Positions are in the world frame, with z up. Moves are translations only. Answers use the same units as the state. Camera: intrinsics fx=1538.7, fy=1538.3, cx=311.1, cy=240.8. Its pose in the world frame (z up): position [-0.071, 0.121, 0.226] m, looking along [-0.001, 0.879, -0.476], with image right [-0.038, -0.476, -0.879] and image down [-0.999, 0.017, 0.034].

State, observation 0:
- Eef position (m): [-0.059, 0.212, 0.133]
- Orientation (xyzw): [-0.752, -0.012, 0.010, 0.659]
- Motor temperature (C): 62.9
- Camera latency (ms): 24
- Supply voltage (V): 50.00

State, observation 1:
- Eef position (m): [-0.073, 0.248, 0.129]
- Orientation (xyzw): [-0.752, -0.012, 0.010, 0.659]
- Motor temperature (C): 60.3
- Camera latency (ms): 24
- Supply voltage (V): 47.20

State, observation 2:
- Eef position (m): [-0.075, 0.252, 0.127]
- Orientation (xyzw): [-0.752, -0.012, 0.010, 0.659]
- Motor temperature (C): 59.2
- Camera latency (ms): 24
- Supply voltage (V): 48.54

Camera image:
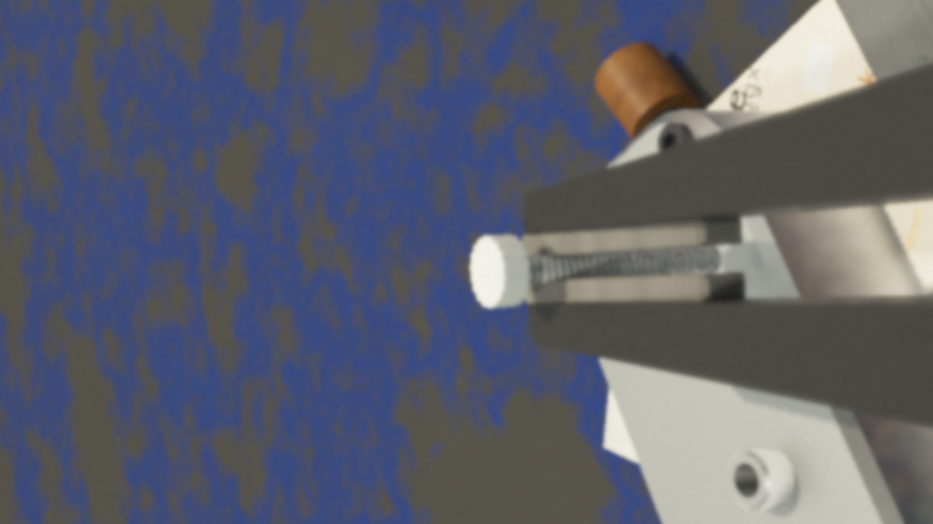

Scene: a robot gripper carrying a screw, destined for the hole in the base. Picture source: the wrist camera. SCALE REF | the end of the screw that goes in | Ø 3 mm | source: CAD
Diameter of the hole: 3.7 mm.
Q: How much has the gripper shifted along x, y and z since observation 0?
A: [-0.016, 0.040, -0.006]
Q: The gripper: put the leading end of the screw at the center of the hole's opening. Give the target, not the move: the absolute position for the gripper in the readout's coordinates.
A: [-0.098, 0.249, 0.127]
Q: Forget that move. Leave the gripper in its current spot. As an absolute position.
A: [-0.075, 0.252, 0.127]
